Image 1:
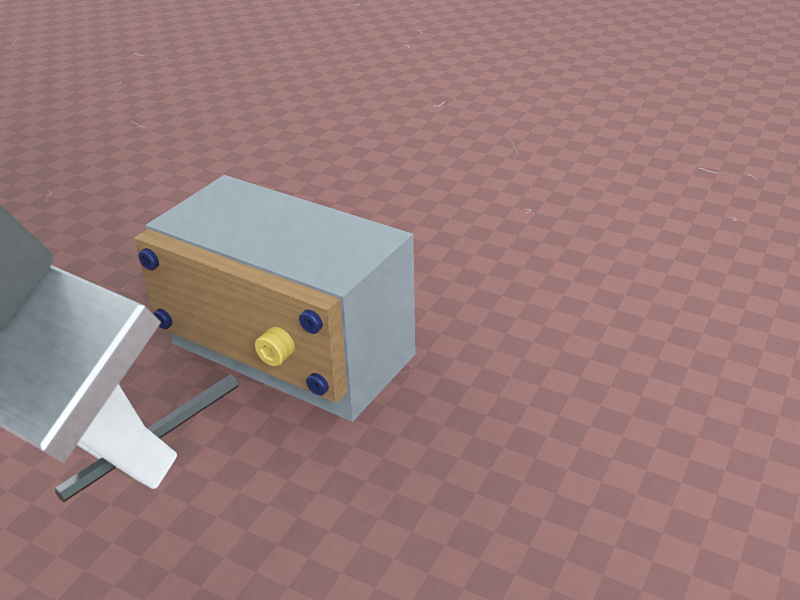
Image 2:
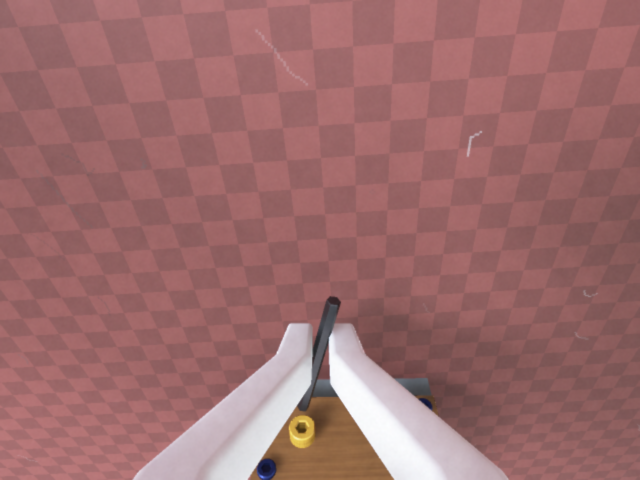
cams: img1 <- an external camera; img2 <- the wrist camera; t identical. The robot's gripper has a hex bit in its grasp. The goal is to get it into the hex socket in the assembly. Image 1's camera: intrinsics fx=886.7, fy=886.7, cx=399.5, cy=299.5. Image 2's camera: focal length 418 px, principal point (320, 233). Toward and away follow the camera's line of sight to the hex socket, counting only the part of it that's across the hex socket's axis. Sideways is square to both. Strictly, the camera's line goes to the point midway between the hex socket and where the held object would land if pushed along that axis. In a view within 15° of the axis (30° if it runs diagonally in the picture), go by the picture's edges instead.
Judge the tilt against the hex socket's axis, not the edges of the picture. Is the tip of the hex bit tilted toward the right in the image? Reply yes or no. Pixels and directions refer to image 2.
no
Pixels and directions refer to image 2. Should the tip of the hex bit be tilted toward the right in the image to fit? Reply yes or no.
yes
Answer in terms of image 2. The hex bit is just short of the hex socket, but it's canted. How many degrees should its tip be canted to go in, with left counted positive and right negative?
-11°
